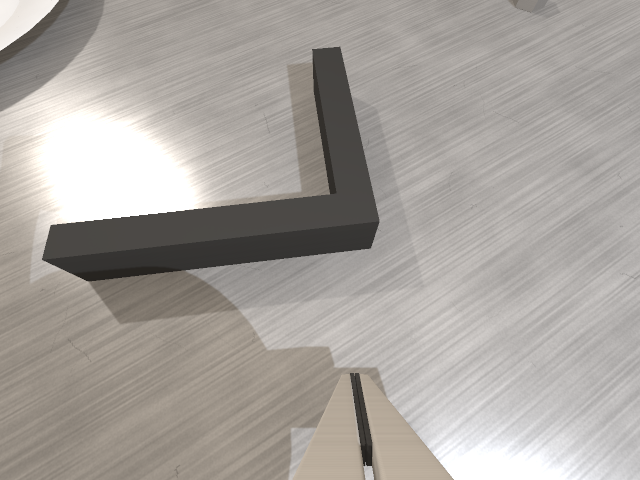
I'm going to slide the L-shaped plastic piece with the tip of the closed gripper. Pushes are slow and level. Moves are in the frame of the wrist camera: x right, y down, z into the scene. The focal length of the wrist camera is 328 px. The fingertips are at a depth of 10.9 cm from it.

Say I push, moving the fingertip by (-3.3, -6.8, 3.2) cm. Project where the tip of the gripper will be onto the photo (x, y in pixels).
(270, 190)

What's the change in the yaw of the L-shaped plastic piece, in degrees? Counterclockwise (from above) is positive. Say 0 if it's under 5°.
0
